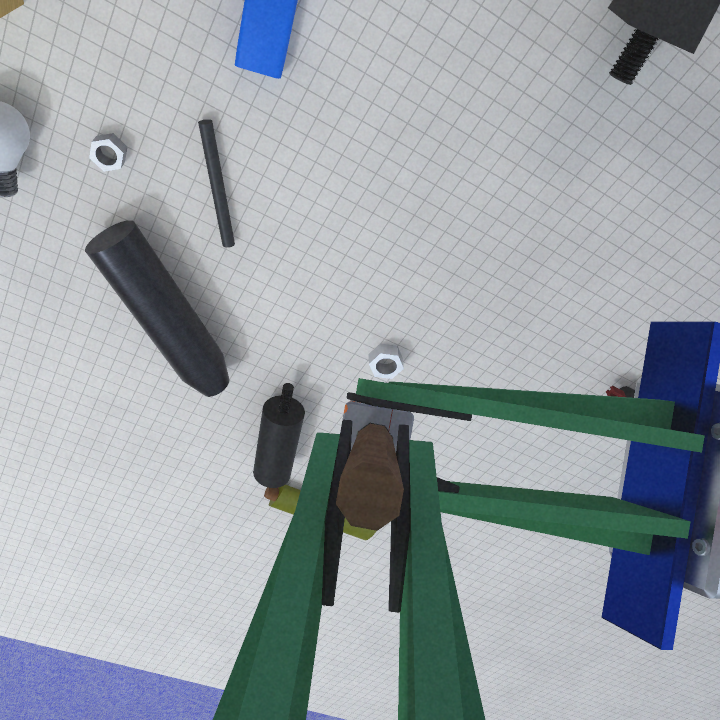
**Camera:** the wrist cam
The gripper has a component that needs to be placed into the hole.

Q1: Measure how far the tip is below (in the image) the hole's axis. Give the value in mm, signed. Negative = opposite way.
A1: -0.1
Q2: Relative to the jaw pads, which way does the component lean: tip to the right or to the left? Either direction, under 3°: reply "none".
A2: none
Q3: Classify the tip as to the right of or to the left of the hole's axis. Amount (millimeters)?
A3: 0.0 mm
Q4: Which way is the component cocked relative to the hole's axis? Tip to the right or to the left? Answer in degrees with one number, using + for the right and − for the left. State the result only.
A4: 0.0
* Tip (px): (374,441)
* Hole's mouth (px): (374,442)
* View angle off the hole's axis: 5.4°
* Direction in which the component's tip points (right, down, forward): [0.04, 0.03, 1.00]
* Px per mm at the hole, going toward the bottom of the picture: 4.3
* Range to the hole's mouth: 15.6 cm
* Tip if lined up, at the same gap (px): (374,442)
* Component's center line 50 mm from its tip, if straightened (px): (371,471)
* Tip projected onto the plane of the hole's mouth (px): (374,441)
